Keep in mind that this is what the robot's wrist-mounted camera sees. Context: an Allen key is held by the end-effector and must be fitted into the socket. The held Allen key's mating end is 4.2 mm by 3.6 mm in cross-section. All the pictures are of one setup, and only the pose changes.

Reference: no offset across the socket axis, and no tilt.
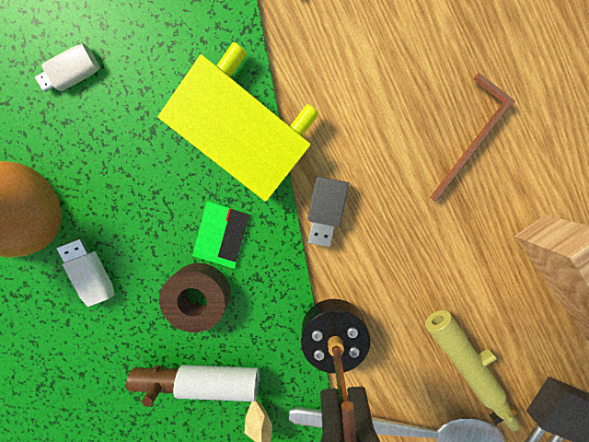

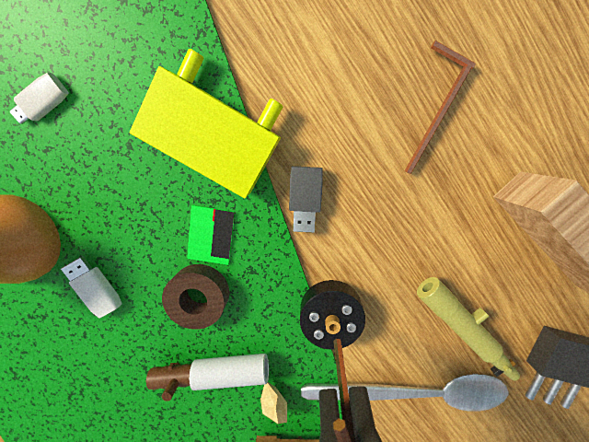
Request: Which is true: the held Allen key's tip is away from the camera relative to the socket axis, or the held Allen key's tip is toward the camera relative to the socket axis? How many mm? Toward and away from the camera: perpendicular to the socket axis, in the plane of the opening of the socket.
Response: away, 1.0 mm
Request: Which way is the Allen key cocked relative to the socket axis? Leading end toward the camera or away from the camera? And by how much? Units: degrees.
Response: toward, 5°
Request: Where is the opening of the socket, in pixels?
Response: x=333, y=327
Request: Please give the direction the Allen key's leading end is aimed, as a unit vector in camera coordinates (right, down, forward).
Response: [0.01, -0.31, 0.95]
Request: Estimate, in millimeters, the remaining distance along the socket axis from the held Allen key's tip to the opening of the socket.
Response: 10.8 mm

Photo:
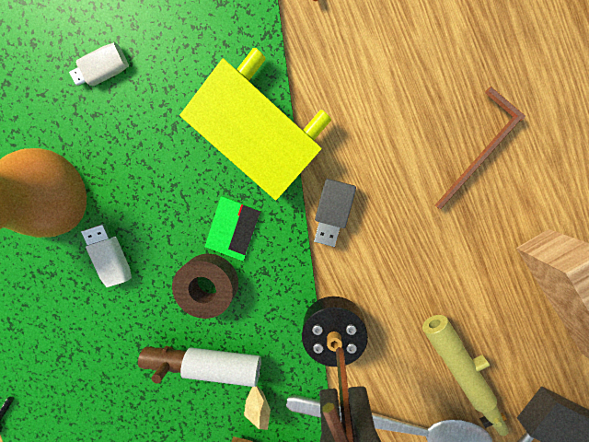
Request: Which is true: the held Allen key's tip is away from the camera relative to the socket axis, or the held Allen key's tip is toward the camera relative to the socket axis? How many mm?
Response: toward, 2.3 mm
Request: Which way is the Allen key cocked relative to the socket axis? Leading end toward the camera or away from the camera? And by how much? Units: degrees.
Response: away, 1°
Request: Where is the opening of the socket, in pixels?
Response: x=334, y=344
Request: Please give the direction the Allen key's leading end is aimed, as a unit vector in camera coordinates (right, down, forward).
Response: [0.05, -0.17, 0.98]
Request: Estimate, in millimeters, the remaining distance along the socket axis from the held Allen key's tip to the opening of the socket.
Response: 8.4 mm
